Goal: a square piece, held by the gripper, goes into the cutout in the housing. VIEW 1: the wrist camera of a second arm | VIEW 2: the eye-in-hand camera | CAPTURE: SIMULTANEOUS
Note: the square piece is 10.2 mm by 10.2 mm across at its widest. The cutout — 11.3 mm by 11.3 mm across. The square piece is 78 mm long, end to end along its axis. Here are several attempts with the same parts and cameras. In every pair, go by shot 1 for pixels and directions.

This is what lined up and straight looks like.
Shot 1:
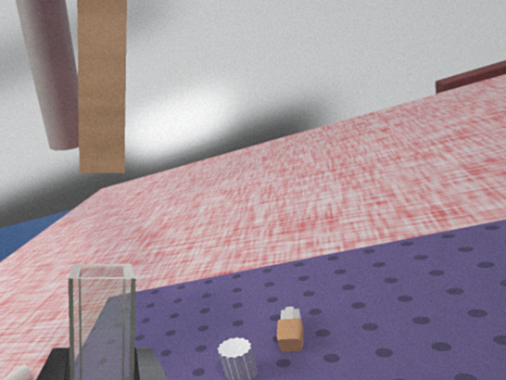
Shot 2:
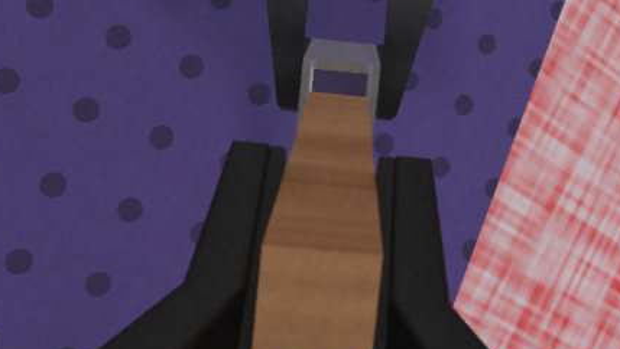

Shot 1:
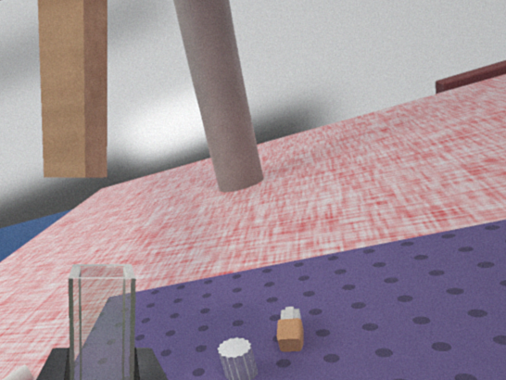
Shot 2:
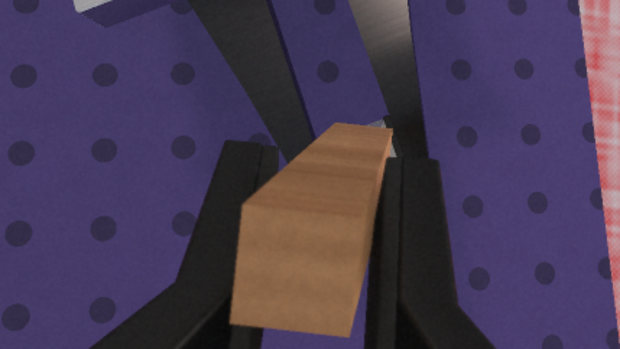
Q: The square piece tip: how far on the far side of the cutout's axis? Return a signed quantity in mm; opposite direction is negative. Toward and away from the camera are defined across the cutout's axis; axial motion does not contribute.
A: -7
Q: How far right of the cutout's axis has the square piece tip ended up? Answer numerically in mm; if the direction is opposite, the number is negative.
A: -6

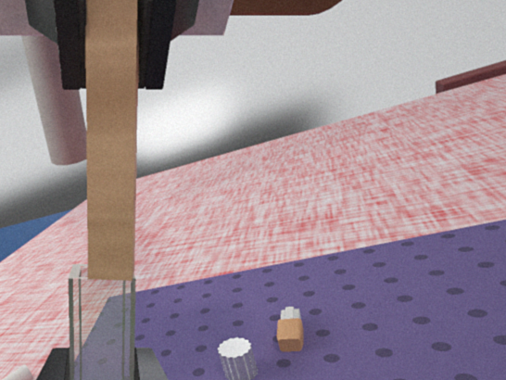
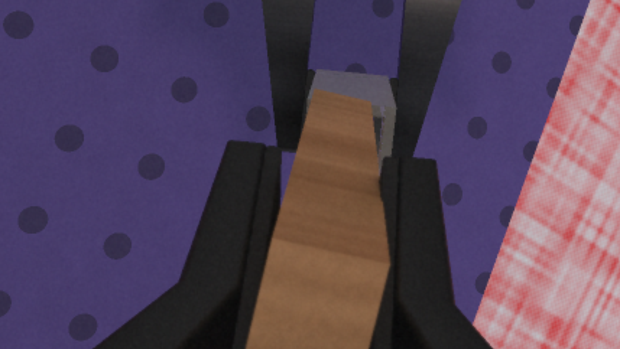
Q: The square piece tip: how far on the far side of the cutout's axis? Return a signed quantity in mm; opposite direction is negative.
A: -4
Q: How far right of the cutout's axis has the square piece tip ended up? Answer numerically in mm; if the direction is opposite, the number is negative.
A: +3
